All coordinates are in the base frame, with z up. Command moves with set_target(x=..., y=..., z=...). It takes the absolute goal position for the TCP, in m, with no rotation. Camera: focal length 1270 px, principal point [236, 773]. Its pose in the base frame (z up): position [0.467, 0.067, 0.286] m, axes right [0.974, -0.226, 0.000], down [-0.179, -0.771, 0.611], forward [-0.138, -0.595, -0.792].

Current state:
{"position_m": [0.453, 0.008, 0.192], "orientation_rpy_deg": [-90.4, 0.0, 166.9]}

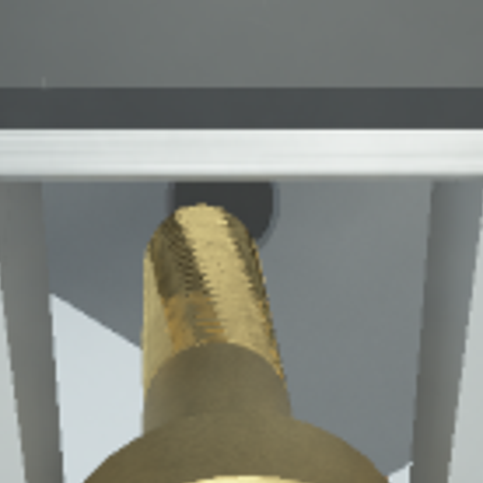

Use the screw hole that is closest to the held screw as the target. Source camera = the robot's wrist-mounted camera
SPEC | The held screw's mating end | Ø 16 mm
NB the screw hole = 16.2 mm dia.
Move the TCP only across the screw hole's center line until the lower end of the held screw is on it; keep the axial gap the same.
set_target(x=0.455, y=0.007, z=0.192)

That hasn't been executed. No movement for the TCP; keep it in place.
set_target(x=0.453, y=0.008, z=0.192)
